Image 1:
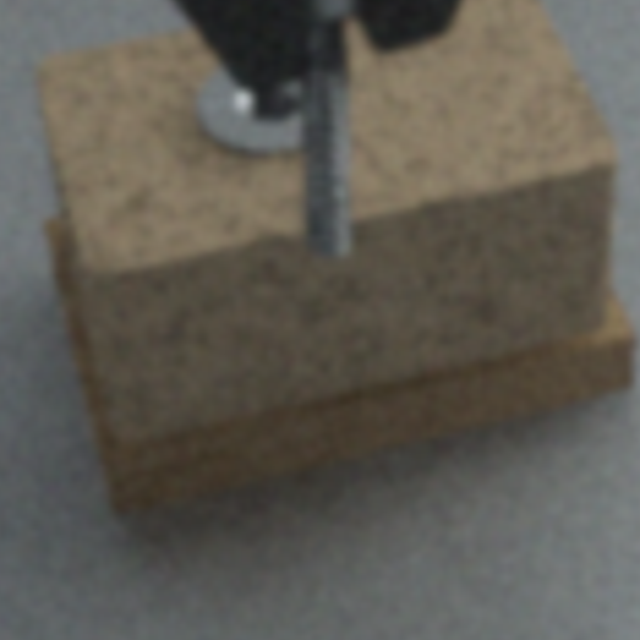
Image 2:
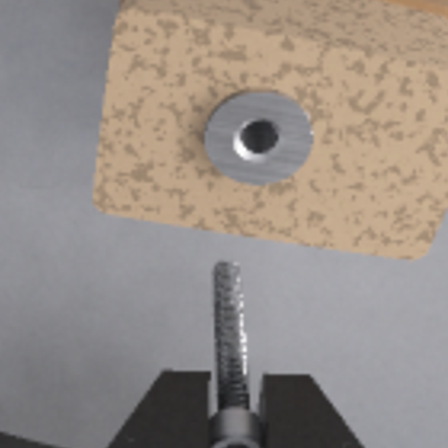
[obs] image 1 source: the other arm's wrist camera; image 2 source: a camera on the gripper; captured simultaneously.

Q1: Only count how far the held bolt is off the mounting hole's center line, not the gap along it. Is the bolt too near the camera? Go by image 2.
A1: No
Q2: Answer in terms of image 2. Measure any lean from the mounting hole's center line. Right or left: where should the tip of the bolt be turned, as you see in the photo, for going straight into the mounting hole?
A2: right
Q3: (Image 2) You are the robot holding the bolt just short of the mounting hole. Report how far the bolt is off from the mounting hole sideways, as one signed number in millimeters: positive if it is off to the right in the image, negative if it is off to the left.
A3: -6.1 mm
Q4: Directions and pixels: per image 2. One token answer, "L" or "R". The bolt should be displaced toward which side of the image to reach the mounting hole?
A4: R
